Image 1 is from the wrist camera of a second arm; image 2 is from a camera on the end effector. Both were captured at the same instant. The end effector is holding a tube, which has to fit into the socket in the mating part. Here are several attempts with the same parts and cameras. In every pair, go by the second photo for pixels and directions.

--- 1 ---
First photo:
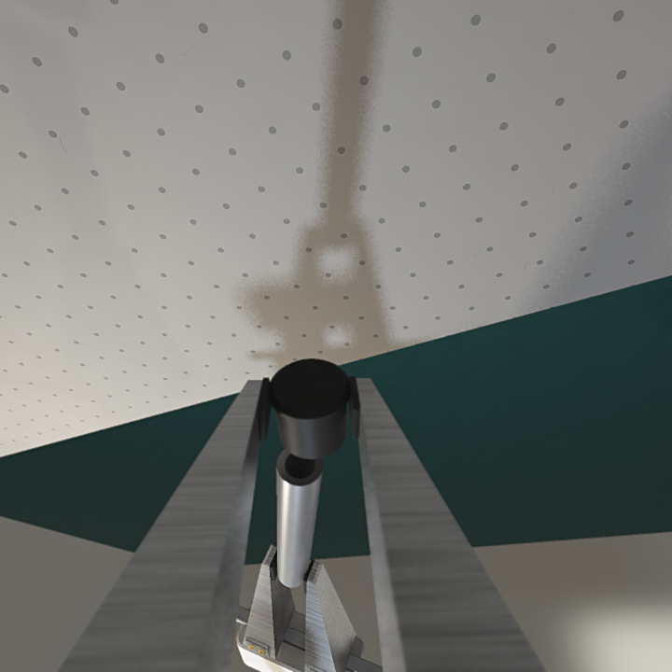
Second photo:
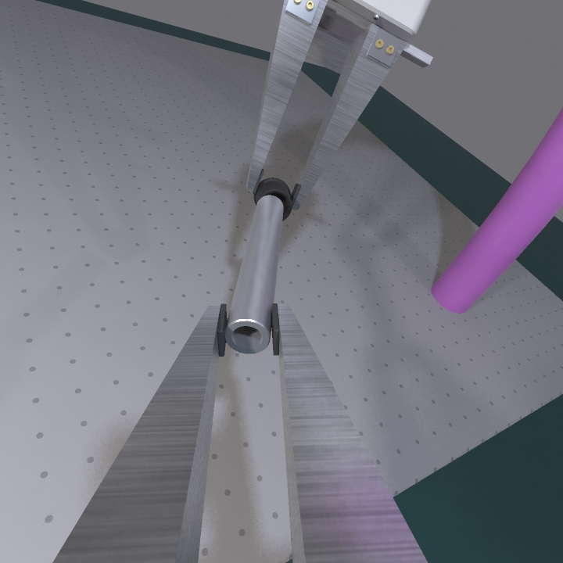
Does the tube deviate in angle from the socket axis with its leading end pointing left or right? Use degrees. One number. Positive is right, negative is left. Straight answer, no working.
+9
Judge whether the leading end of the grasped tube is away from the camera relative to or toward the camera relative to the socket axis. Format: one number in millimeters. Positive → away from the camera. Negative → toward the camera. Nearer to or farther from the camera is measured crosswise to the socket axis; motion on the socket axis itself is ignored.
-5.7
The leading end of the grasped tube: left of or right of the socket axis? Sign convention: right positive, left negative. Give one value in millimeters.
-3.3
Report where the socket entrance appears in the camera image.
(274, 206)
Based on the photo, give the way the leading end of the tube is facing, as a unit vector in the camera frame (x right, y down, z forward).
[0.04, -0.55, 0.83]
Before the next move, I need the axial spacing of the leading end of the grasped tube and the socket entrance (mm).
16.1 mm

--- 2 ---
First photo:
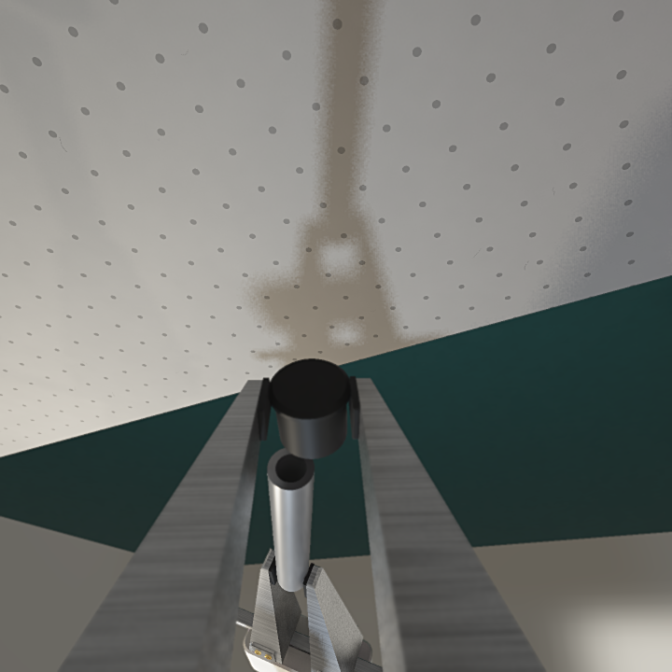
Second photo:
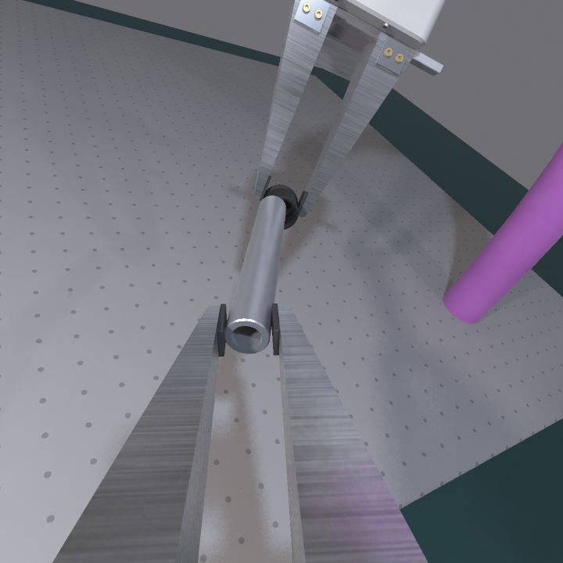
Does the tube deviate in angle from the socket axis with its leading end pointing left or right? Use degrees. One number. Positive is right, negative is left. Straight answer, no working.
+7
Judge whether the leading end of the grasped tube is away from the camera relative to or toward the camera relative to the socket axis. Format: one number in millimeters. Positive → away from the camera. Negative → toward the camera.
-9.4
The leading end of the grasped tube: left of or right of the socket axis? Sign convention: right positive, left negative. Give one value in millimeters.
-5.0
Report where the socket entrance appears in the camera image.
(281, 213)
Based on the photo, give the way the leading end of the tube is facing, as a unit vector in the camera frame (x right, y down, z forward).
[0.06, -0.55, 0.83]
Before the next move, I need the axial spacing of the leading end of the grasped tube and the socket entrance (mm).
14.1 mm

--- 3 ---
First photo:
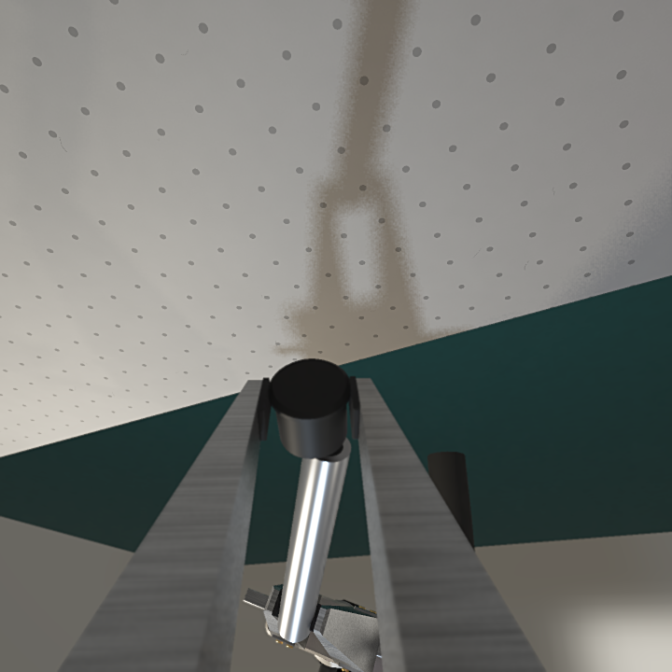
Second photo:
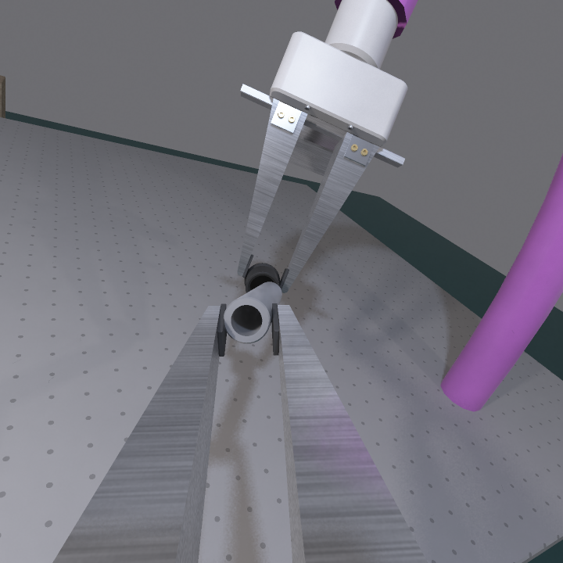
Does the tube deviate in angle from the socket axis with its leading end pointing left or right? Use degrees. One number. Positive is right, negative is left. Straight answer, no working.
+5
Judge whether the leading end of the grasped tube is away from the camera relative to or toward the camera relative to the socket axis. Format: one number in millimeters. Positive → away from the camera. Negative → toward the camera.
+2.1
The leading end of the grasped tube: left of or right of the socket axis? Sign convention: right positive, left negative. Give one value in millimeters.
+4.4
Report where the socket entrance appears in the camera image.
(262, 288)
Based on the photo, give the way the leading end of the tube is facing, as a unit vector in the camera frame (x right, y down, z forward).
[0.04, -0.04, 1.00]
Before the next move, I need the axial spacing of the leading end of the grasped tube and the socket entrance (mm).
8.4 mm

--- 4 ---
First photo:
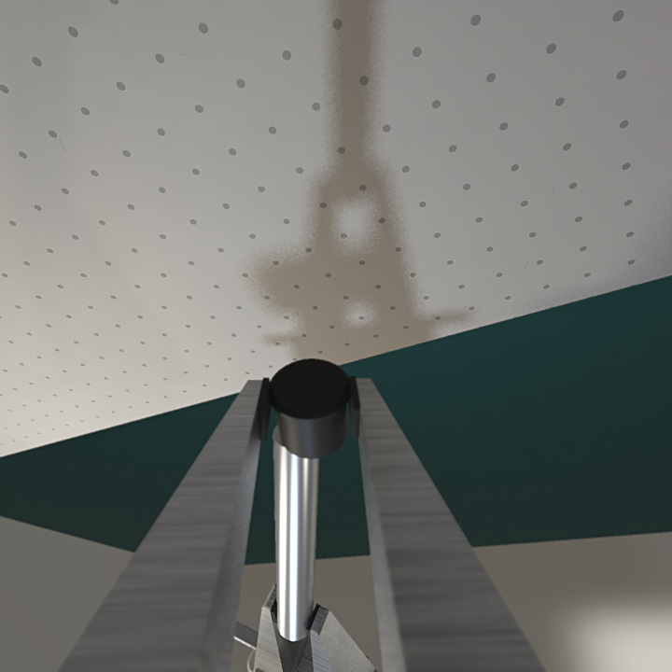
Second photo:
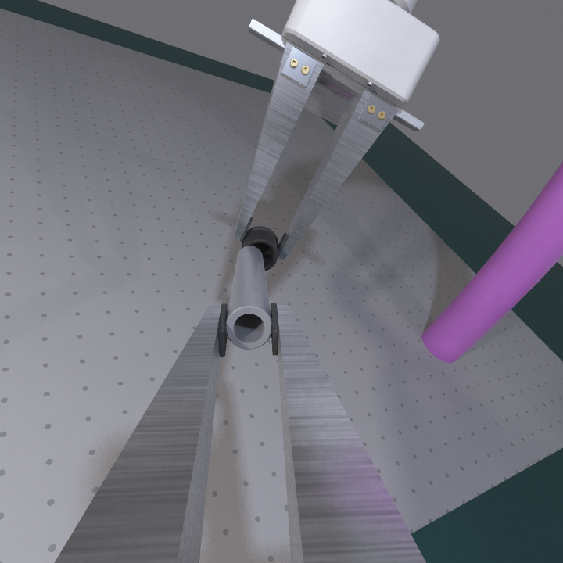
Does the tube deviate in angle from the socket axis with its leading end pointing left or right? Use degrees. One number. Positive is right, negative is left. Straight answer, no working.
-1
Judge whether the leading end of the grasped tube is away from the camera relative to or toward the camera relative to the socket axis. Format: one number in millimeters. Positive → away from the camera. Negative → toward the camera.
-0.2
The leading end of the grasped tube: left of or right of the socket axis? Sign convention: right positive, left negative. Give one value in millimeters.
-7.0
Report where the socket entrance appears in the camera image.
(260, 256)
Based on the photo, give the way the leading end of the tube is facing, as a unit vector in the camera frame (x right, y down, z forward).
[-0.08, -0.27, 0.96]
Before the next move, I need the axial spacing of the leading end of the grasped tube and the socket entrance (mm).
4.3 mm
